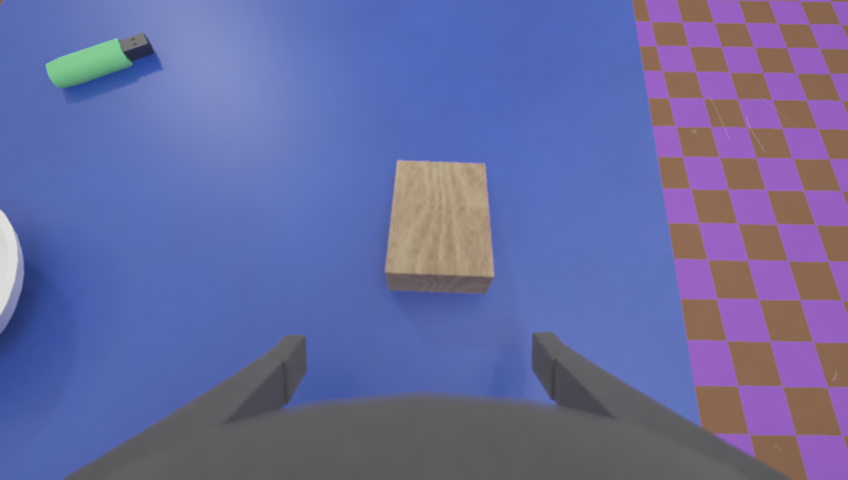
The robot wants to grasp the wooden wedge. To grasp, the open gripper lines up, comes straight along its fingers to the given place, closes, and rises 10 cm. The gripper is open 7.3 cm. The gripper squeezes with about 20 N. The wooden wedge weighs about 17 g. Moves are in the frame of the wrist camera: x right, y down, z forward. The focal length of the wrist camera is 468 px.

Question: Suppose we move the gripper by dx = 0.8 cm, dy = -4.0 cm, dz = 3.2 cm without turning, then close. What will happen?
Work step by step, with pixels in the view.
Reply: Open fingertips: [347, 230] and [532, 229]
Their height above the table: 1.0 cm
Way in: clear.
The fingers overlap it by 1.3 cm from their tips.
Width at the pads: 3.8 cm
Once gripped, the pads press on it head-on.
Weight: about 17 g
Center of mass: [439, 234]
The pads can hold that.
Answer: It's held firmly, and lifts cleanly.

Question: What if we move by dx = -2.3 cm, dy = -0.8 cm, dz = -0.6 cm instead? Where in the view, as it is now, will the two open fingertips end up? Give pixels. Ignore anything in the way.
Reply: [229, 333] and [463, 330]

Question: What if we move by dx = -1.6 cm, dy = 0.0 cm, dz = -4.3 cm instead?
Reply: [192, 397] and [504, 393]

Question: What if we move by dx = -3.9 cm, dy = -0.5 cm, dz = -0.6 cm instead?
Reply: [175, 341] and [410, 338]

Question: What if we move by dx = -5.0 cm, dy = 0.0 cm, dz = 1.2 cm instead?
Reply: [174, 345] and [382, 342]
